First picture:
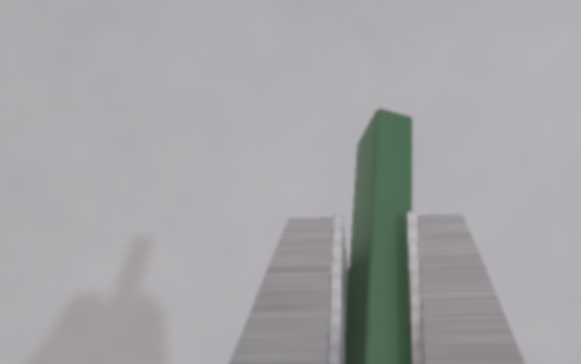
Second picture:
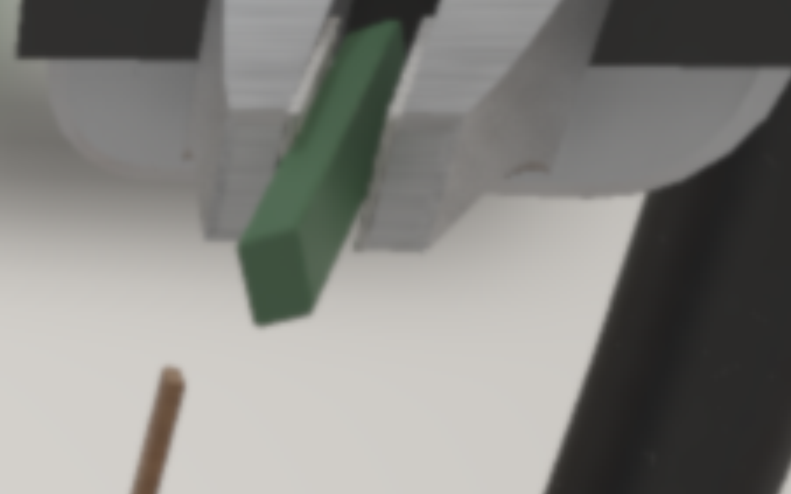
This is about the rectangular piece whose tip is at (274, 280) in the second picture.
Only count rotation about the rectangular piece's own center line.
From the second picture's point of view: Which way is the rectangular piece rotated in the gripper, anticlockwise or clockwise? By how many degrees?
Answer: anticlockwise, 22 degrees
